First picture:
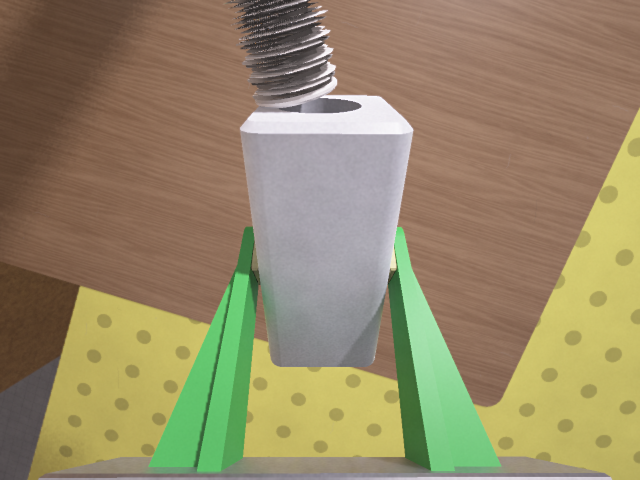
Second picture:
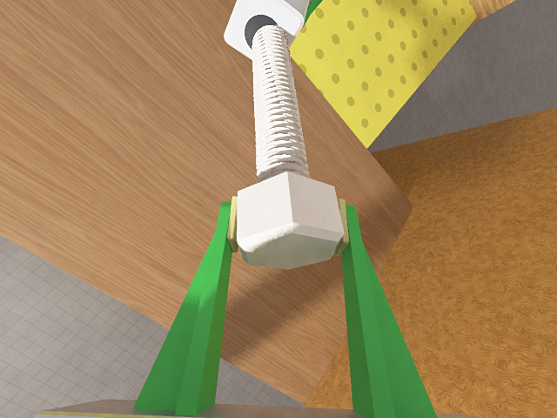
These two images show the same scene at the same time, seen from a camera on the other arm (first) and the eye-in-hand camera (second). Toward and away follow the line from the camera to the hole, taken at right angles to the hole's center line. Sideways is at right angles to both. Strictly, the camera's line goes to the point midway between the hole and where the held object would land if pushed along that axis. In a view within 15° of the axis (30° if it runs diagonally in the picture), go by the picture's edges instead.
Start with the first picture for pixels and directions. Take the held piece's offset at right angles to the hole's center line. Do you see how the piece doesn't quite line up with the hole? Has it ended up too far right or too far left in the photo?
It's ended up too far left.

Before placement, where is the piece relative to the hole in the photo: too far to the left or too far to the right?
It's too far to the left.

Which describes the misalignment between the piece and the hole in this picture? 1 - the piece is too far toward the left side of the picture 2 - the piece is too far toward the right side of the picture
1

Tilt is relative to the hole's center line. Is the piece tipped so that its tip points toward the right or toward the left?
Its tip points toward the right.

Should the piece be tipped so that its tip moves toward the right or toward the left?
Its tip should move toward the left.

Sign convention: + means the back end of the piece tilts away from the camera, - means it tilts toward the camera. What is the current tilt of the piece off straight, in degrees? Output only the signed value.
-6
